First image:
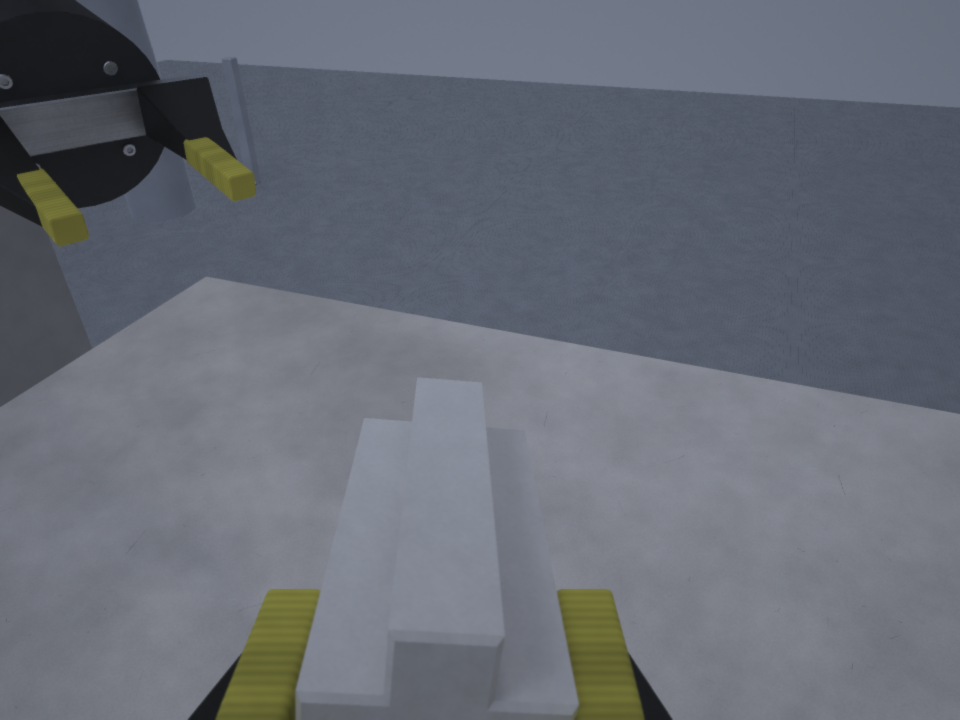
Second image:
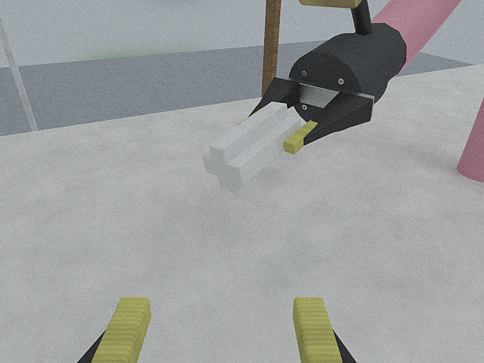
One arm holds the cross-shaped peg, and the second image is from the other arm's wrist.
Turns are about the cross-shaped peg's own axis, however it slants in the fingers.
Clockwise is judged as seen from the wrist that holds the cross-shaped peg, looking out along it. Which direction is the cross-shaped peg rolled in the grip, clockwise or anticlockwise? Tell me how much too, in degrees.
6.0 deg clockwise

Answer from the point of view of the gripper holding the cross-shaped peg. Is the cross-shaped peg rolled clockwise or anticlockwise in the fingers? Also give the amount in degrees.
6.0 deg clockwise

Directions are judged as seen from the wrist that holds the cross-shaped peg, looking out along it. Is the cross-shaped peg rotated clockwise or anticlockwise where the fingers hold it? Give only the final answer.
clockwise

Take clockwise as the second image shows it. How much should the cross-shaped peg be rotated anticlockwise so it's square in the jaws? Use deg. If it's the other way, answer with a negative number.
-6.0
